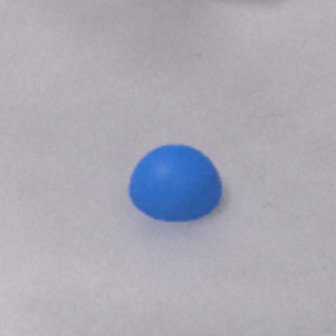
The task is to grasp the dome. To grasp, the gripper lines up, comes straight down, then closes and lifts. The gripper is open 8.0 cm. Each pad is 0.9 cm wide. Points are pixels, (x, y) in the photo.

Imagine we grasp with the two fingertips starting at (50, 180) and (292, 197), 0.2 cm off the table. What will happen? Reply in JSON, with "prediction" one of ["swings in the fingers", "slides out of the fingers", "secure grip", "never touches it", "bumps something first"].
{"prediction": "secure grip"}
